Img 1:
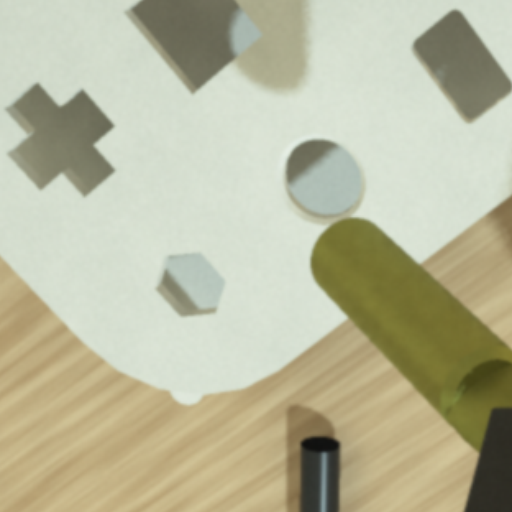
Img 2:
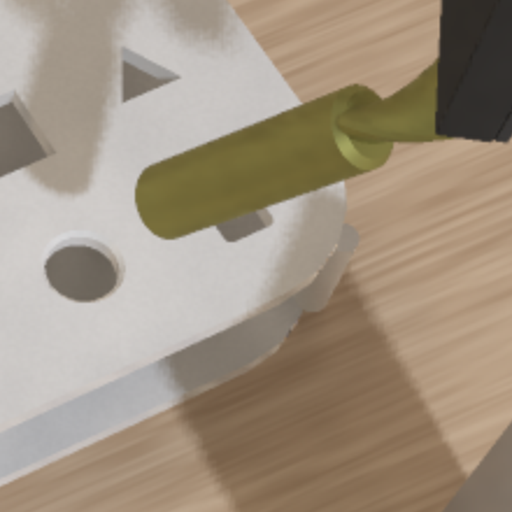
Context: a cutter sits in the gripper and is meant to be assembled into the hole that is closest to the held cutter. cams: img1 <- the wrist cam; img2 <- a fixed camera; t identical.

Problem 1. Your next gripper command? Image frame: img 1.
Tilt the cutter's tail end 32 degrees to the left and 10 degrees toward the top of the picture, pivoting on its leading end. Move the cutter 7 mm to the left and 4 mm toward the top of the picture. Then slide it straight in.
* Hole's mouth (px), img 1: (321, 180)
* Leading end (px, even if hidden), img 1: (346, 254)
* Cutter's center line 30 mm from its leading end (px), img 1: (460, 366)
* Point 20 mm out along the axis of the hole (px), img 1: (292, 218)
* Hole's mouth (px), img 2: (82, 266)
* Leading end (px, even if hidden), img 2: (159, 203)
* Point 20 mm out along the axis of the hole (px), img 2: (106, 187)
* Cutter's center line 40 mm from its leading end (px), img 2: (393, 116)
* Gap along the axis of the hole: 23 mm
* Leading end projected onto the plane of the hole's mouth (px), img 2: (127, 294)
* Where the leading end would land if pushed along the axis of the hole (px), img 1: (373, 206)

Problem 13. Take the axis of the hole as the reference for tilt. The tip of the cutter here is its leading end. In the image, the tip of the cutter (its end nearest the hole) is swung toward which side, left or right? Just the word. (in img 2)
left

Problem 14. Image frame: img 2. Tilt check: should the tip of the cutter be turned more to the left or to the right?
right

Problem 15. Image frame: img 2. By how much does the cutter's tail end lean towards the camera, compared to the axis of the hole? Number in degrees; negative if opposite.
5
